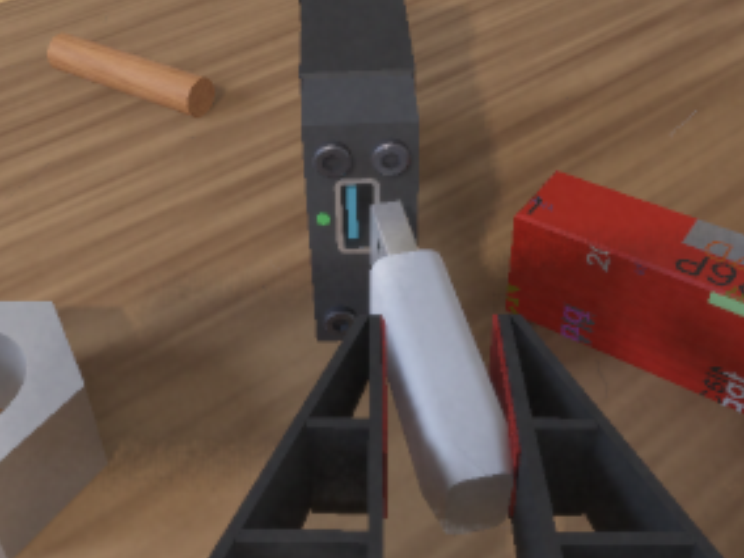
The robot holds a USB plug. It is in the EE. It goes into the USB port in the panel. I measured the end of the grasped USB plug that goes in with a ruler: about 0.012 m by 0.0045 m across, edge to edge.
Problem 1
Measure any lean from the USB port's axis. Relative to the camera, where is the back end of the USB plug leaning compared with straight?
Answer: Away from the camera
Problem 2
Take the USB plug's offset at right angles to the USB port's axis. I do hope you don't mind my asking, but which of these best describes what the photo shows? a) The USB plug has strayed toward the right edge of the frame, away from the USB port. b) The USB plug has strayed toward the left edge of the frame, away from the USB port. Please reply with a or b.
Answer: a
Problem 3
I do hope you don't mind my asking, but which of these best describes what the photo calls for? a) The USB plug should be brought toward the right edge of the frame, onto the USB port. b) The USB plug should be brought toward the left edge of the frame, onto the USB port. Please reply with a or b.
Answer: b
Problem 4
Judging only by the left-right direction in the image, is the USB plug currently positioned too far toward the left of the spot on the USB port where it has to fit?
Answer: No
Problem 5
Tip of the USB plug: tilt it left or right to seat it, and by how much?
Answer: Right by 10°
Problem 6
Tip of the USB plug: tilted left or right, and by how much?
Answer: Left by 10°
